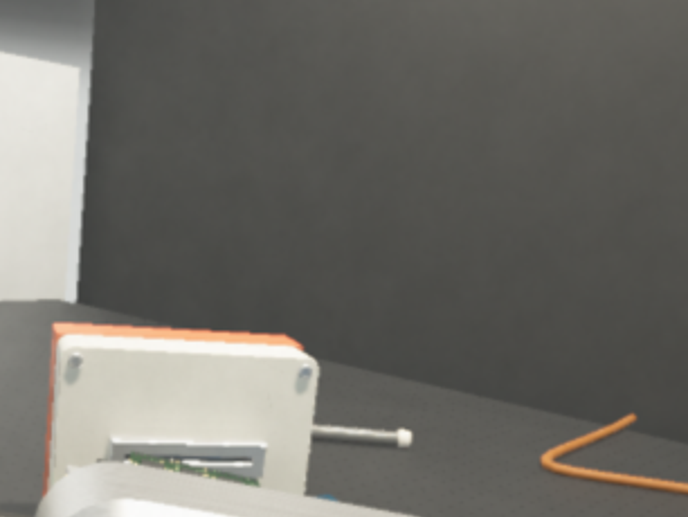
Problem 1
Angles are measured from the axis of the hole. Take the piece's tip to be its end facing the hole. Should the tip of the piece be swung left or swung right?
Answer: It should be swung left.

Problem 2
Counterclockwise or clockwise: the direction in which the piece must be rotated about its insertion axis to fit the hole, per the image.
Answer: counterclockwise

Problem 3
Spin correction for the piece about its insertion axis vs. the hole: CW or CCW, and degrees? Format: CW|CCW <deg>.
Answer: CCW 9

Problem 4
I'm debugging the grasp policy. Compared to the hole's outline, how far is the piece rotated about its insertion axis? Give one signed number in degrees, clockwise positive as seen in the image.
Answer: 9°
